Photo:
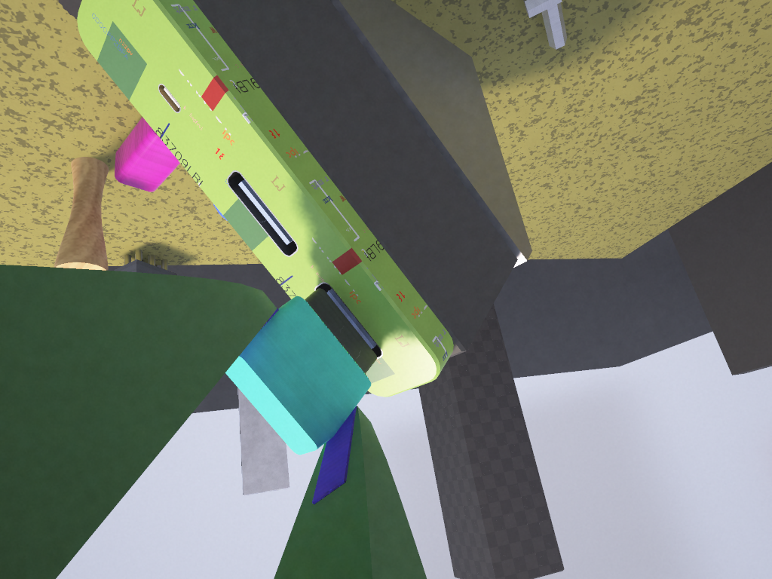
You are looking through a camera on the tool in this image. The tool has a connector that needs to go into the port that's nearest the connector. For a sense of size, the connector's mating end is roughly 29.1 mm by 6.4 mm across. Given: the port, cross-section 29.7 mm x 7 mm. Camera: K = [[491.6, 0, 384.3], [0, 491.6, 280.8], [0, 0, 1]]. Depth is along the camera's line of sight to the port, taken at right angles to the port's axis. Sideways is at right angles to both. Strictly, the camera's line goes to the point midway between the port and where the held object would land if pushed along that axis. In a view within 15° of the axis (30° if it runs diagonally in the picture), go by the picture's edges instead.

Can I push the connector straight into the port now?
Yes. It's lined up and straight, so slide it straight in.

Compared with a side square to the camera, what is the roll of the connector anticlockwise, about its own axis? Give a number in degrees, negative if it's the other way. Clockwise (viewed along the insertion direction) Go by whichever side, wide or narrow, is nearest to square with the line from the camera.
-12
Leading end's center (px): [344, 326]
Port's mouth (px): [348, 322]
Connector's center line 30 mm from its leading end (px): [287, 387]
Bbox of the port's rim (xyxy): [315, 283, 381, 358]
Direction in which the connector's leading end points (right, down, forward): [0.46, -0.48, 0.75]
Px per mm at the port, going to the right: 3.1
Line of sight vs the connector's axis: 49 deg
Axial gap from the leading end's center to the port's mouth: 2.2 mm
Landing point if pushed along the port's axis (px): [348, 322]
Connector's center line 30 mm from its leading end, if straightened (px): [287, 387]
